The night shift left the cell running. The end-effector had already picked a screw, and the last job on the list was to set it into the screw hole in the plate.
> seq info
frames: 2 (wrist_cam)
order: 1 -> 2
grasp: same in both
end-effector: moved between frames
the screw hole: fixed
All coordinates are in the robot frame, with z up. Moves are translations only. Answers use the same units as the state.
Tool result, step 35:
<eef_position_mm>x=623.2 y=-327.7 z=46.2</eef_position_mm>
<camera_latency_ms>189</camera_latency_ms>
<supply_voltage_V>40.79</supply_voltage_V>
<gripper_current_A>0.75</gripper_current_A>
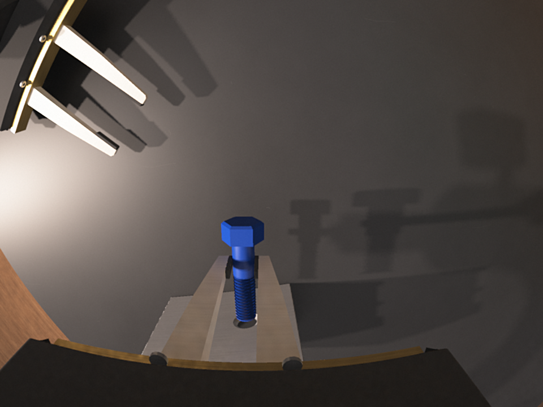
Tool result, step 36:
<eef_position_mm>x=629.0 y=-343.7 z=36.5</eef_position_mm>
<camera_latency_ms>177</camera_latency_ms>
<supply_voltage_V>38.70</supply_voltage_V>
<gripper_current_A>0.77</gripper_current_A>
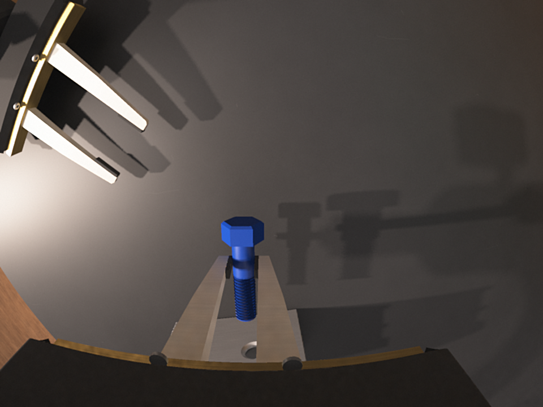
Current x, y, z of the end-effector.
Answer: x=629.0 y=-343.7 z=36.5
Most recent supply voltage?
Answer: 38.70 V
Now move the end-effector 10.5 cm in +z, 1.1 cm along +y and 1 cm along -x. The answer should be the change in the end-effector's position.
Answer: x=-10.0 y=11.0 z=105.0
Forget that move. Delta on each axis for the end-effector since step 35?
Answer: x=5.8 y=-16.0 z=-9.7
